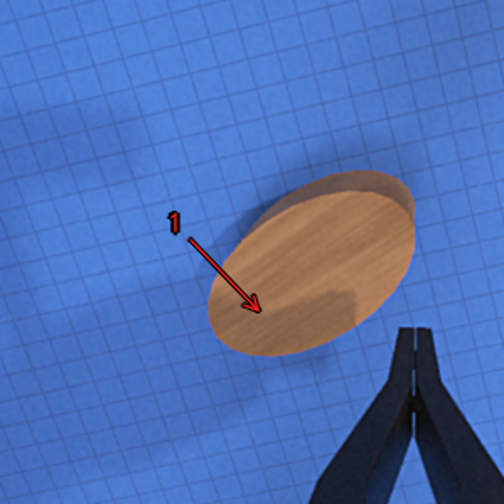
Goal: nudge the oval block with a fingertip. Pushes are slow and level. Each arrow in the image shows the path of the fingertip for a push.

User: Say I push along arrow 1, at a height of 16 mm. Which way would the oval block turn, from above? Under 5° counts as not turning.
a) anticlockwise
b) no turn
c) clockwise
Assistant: a
